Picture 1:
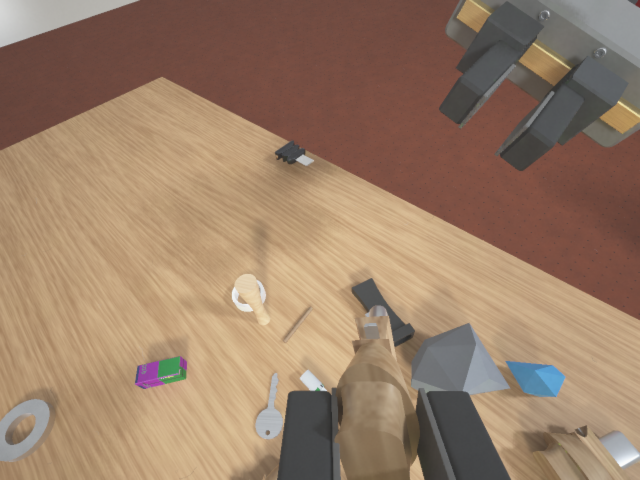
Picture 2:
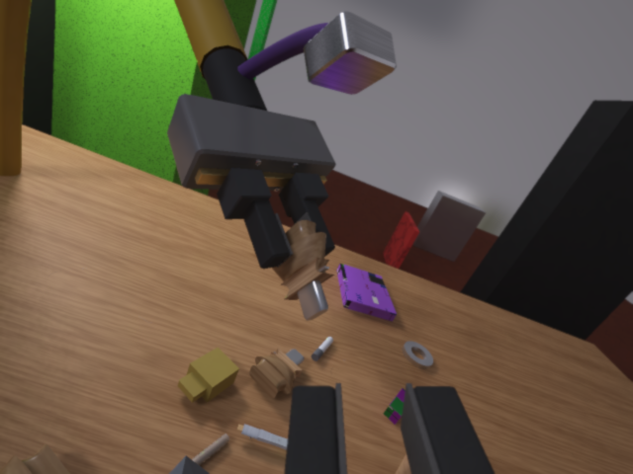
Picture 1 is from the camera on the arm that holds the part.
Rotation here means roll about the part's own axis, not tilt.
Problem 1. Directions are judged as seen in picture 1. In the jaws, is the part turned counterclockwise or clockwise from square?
Counterclockwise

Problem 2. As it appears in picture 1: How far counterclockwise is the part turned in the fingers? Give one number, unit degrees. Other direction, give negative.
13
